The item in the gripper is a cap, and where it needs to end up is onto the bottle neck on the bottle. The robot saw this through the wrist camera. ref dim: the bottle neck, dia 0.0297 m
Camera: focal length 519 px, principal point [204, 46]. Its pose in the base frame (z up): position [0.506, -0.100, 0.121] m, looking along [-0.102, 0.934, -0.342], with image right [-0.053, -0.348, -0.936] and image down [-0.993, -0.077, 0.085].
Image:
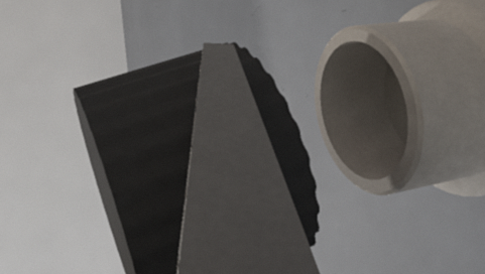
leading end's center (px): [257, 145]
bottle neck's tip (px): [358, 109]
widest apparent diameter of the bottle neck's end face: 166 px
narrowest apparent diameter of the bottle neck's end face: 99 px
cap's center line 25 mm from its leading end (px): [117, 197]
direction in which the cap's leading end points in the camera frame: [0.91, -0.27, 0.30]
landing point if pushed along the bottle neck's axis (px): [345, 131]
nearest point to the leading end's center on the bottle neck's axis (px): [267, 123]
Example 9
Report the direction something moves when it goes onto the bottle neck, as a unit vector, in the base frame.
[0.00, 0.00, -1.00]
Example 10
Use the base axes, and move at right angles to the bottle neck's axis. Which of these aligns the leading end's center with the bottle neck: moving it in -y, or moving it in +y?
-y
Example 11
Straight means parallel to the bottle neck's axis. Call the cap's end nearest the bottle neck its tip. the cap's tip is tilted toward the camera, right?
yes
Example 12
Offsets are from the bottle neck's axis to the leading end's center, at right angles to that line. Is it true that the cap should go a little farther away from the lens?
No
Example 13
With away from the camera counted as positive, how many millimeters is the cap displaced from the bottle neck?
5 mm
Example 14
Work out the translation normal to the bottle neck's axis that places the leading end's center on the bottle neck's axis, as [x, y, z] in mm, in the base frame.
[4.8, -4.2, 0.0]
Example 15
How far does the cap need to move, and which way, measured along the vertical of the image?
3 mm toward the top
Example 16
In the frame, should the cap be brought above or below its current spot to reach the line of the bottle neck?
Above
